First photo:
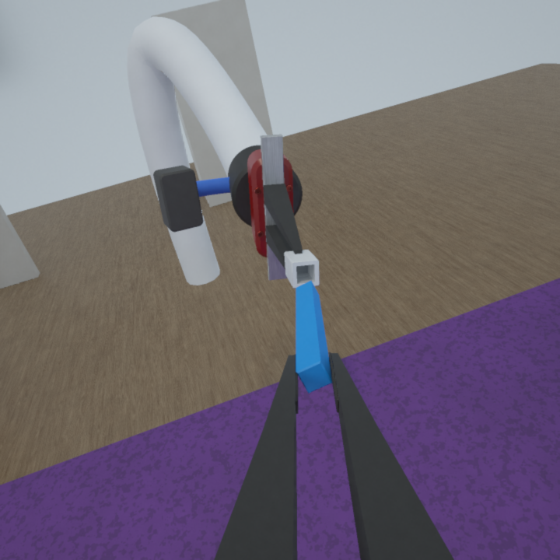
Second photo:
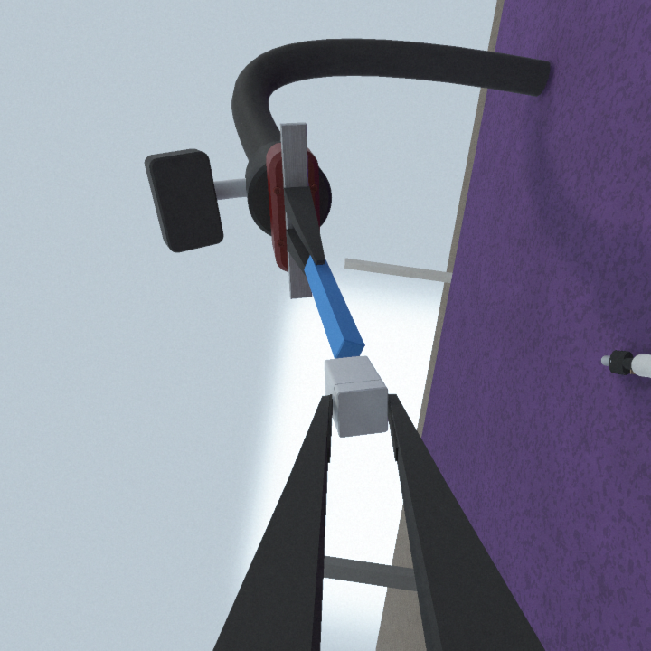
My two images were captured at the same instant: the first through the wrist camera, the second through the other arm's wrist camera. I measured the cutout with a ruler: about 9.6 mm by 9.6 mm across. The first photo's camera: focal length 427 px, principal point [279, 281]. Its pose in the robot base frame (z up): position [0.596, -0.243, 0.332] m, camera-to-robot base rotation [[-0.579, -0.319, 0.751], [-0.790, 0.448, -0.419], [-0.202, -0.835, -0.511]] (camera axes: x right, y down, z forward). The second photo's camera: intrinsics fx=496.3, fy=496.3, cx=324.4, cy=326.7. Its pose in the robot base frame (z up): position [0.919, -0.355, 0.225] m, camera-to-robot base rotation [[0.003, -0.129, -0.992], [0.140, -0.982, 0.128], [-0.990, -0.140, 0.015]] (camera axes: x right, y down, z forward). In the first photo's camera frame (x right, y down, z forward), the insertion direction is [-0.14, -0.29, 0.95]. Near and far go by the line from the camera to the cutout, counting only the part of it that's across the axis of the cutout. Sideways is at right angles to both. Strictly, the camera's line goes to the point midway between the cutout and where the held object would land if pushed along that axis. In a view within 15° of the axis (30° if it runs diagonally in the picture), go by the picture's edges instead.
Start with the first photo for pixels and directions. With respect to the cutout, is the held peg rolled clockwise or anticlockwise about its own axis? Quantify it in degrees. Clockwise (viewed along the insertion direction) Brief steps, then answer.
Across its tip, its midline runs from [300, 294] to [314, 287]
Matched to the cutout, that would run from [299, 291] to [315, 290]
So it's rolled about 24° anticlockwise
=> 24 degrees anticlockwise

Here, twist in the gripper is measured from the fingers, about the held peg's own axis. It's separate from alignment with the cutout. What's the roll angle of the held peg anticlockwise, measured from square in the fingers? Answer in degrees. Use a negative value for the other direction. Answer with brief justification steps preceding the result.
Across its tip, its midline runs from [300, 294] to [314, 287]
Square in the fingers, that would run from [299, 291] to [315, 290]
So it's rolled about 24° anticlockwise
=> 24

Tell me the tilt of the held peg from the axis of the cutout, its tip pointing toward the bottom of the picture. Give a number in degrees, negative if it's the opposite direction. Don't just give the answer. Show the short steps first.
Tip at [307, 291]
50 mm back along its center line: [310, 333]
If it were straight, that would be at [334, 331]
The difference has a component of 0.7 px toward the bottom of the picture
At about 2.41 px/mm, that's 0.7 / 2.41 = 0.3 mm
Its rear end leans asin(0.3 / 50) = 0° that way
=> 0

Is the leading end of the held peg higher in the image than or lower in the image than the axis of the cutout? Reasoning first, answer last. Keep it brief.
Tip at [307, 291], cutout at [305, 274]
Gap along the axis ≈ 14.7 mm
Pushed straight in, it lands at [301, 282]
Its miss has a component of 8.0 px toward the bottom of the picture
Scale that way ≈ 1.83 px/mm
Offset = 8.0 / 1.83 = 4.4 mm
=> lower

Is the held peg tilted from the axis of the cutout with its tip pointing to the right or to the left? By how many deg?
10 degrees right

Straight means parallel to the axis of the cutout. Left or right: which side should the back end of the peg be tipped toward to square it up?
Right

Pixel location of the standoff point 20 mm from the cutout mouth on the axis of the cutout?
[314, 285]

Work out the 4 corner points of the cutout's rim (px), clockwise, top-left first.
[296, 266], [314, 264], [315, 281], [297, 283]

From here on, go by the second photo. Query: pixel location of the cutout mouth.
[346, 377]

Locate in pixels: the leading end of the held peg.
[350, 352]

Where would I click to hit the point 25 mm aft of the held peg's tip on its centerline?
[336, 319]

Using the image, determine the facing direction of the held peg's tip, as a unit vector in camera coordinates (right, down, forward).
[0.17, 0.48, -0.86]

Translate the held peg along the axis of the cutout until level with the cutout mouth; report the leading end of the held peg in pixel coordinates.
[359, 369]

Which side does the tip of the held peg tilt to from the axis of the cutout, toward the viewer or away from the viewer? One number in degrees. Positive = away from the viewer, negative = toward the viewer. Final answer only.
10

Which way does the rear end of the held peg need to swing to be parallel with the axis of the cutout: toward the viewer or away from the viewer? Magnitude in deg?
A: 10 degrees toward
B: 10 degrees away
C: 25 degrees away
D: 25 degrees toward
B
